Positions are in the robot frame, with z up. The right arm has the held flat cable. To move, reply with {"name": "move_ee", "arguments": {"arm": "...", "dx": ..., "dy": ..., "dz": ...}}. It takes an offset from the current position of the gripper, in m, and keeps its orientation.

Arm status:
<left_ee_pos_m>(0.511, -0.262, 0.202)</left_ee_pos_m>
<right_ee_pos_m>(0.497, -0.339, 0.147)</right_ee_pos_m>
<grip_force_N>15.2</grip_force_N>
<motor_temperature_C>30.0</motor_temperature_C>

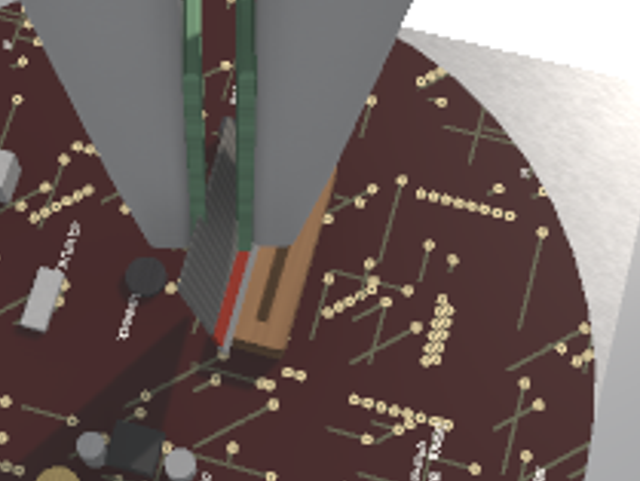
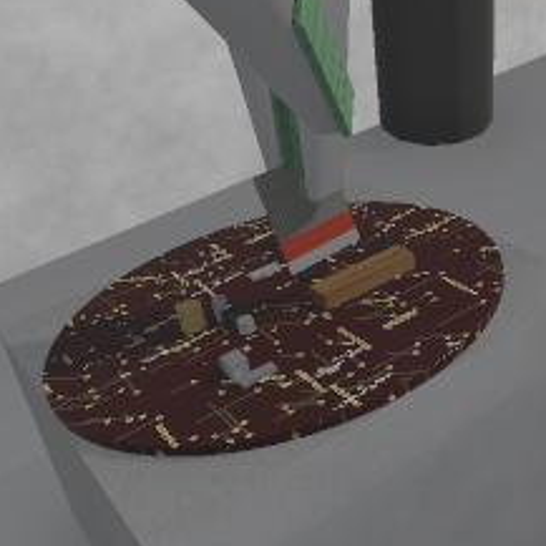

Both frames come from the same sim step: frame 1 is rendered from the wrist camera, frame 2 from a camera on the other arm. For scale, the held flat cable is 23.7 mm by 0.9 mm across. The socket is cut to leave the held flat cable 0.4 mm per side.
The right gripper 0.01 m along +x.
{"name": "move_ee", "arguments": {"arm": "right", "dx": 0.010, "dy": 0.000, "dz": 0.000}}
